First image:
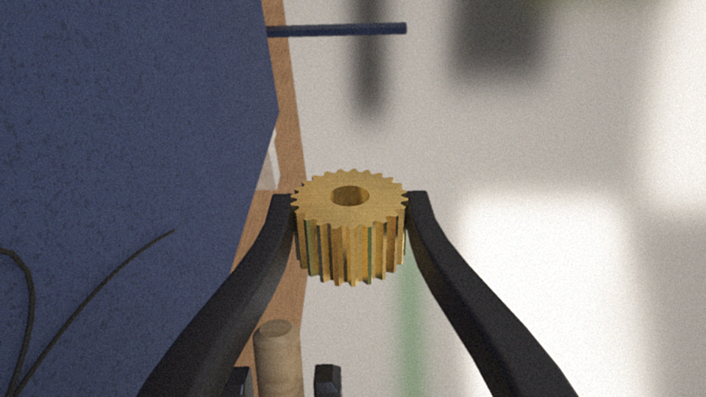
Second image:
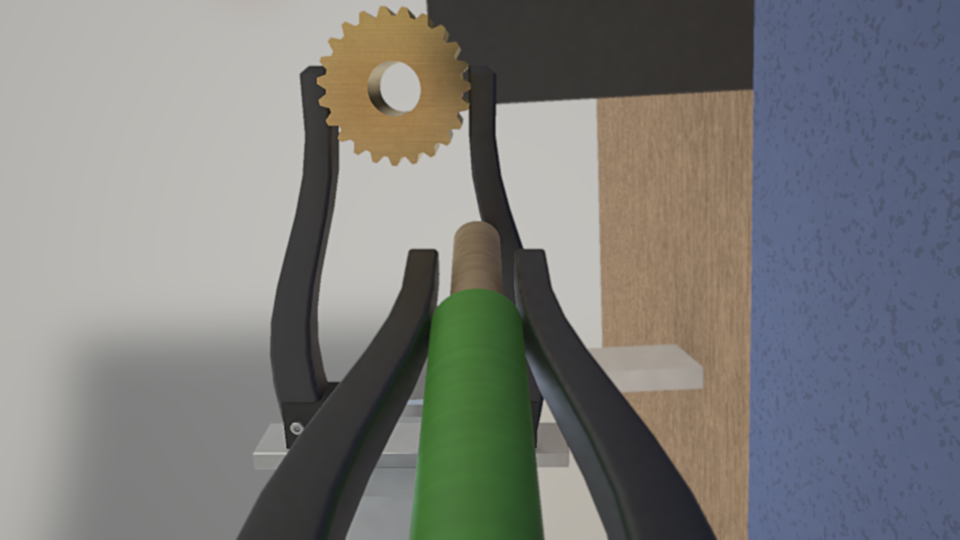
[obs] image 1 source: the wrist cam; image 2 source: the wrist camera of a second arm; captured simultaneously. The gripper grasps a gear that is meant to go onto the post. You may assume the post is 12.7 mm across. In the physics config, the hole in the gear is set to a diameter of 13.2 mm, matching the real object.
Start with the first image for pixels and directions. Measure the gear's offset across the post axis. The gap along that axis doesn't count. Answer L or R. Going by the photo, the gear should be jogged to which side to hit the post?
L
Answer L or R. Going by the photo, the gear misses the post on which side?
R
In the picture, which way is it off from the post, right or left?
right
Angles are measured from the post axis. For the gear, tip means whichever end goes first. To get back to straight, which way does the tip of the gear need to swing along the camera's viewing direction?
Toward the camera
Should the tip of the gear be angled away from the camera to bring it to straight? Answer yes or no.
no
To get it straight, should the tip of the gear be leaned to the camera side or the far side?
Lean it 14° to the camera side.
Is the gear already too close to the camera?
No
